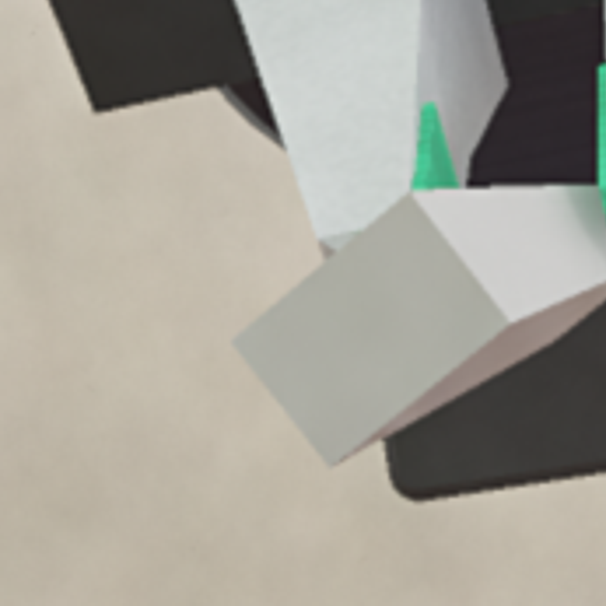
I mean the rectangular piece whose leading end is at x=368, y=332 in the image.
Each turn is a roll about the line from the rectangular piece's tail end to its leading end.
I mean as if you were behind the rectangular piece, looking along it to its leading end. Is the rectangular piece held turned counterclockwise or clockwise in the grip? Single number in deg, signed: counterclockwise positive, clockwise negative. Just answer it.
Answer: -27.6
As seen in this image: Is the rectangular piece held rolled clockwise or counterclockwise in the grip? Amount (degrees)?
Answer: 27.6 degrees counterclockwise
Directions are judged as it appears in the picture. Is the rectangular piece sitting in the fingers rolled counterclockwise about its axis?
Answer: Yes
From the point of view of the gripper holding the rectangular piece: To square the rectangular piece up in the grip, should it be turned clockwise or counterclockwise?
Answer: Counterclockwise
